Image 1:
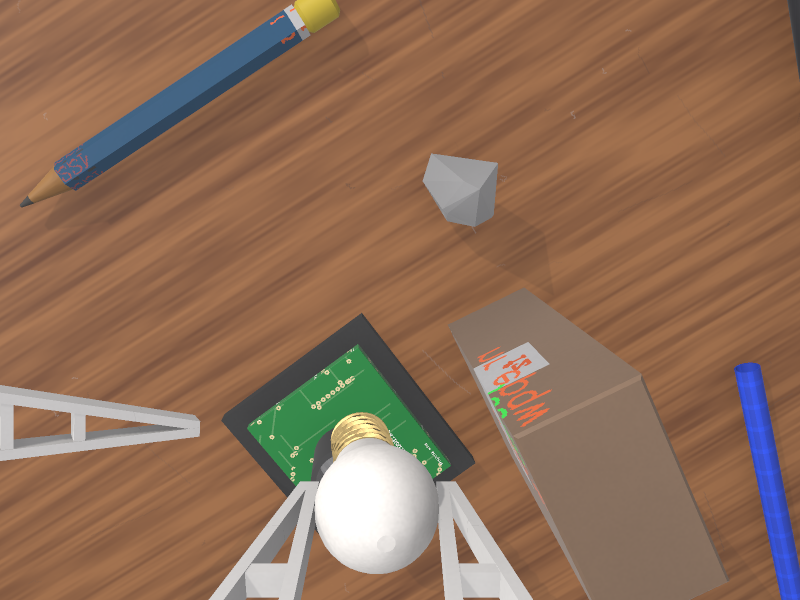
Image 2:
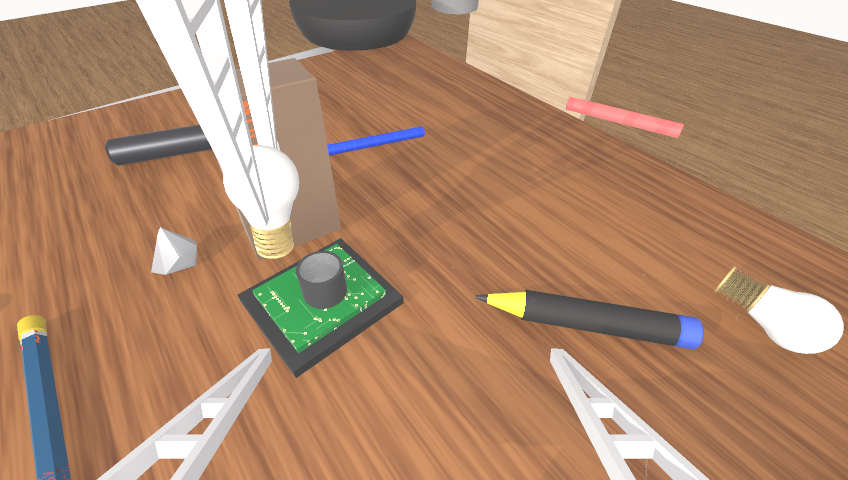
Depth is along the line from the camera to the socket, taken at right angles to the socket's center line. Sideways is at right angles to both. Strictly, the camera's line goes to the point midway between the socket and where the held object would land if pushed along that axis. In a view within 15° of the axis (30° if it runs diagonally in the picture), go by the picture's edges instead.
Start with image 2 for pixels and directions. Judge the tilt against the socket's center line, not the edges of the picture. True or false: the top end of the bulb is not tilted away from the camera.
False
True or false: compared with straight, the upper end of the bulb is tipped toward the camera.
False
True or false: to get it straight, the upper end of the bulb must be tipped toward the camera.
True
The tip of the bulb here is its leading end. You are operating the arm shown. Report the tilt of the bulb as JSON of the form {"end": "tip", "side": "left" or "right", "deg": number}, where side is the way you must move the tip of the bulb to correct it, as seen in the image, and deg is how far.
{"end": "tip", "side": "right", "deg": 5}
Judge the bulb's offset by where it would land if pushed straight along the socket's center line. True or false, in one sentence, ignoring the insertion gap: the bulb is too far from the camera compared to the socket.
True, it is too far from the camera.
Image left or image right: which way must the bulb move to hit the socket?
Image right
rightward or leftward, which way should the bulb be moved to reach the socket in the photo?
rightward
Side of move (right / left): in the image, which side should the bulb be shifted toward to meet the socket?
Right
